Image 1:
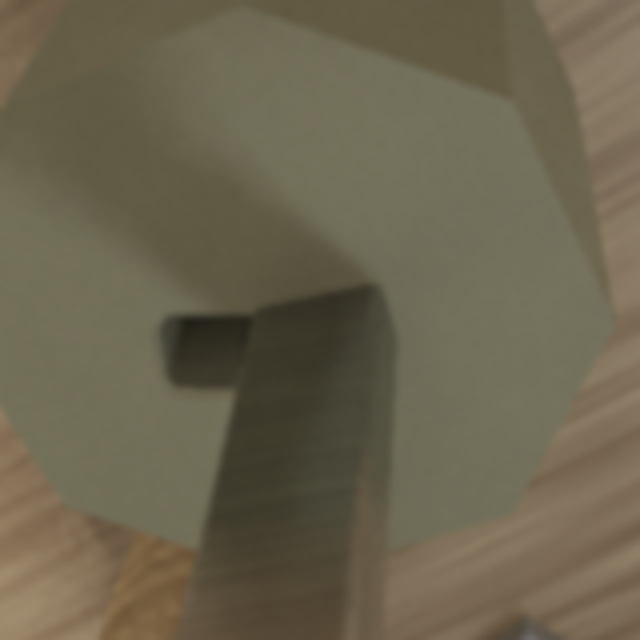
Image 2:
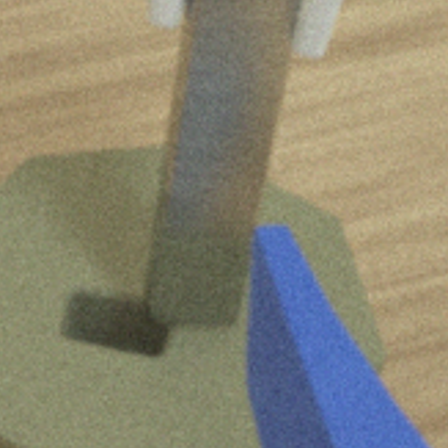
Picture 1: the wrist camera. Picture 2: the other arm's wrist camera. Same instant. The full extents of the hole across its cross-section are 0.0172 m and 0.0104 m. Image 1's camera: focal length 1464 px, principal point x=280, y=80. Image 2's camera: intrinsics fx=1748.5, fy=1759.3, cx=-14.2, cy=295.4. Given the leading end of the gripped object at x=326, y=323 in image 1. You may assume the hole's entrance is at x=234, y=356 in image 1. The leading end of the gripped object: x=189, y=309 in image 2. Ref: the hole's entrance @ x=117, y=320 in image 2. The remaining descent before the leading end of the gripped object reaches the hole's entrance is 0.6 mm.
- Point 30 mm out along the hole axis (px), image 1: x=193, y=540
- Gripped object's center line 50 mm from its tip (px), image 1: x=282, y=627
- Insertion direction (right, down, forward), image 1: [0.10, -0.42, 0.90]
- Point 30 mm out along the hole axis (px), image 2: x=130, y=192
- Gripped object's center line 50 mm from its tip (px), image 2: x=233, y=60
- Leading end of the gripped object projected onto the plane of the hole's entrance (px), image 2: x=189, y=312
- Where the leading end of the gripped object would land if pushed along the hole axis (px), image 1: x=326, y=320
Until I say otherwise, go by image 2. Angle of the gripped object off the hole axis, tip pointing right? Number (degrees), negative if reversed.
-1.2
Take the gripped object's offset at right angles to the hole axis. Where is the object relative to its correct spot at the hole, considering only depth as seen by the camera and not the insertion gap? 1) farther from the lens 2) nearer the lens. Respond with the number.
1
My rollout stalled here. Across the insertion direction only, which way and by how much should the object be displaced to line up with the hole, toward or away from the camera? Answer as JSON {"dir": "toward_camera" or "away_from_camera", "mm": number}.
{"dir": "toward_camera", "mm": 3.8}
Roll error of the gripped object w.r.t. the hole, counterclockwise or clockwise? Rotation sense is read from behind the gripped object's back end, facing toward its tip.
Counterclockwise
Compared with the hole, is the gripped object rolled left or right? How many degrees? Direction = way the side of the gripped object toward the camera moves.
Right, 13.1 deg
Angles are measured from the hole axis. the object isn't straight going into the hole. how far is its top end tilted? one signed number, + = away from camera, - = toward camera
+5.6°
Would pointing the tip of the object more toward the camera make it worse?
Yes
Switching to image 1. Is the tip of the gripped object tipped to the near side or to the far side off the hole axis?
Far side
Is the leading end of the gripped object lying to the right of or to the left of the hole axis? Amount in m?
Right, 0.0096 m
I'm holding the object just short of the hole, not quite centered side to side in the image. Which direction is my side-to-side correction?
Leftward.
